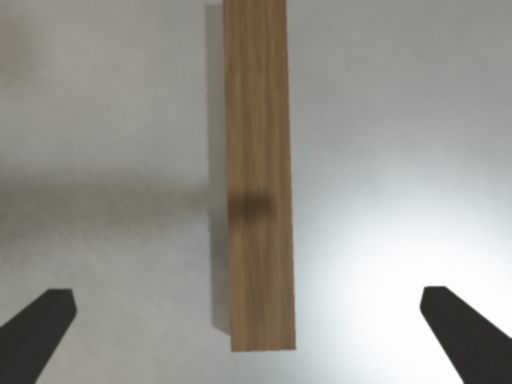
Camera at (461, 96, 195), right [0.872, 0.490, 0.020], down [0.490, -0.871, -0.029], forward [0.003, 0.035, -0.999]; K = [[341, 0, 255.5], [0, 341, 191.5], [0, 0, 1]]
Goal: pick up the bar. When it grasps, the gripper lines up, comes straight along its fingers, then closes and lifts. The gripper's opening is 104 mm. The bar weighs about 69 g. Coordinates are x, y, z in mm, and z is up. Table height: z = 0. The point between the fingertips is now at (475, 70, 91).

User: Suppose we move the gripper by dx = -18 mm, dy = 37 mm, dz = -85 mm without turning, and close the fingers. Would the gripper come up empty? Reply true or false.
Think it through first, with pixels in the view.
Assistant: Open fingertips: (159, 180) and (347, 180)
Their height above the table: 6 mm
Way in: clear.
The fingers overlap it by 16 mm from their tips.
Width at the pads: 32 mm
Once gripped, the pads press on it head-on.
Weight: about 69 g
Center of mass: (258, 174)
The pads can hold that.
Answer: false

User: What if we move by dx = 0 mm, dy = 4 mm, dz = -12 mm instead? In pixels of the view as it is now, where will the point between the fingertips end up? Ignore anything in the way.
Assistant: (255, 276)

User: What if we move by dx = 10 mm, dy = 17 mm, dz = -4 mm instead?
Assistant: (303, 262)
